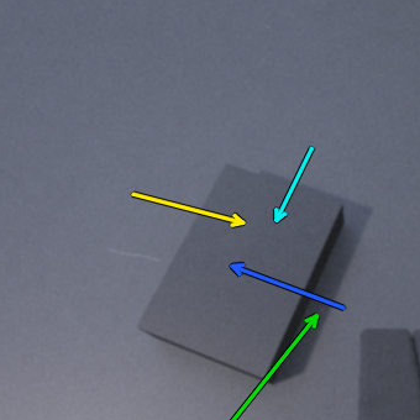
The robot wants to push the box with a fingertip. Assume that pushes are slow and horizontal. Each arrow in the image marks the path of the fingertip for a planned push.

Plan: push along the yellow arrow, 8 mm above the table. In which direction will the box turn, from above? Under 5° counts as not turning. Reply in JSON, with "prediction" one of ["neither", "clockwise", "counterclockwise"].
{"prediction": "clockwise"}
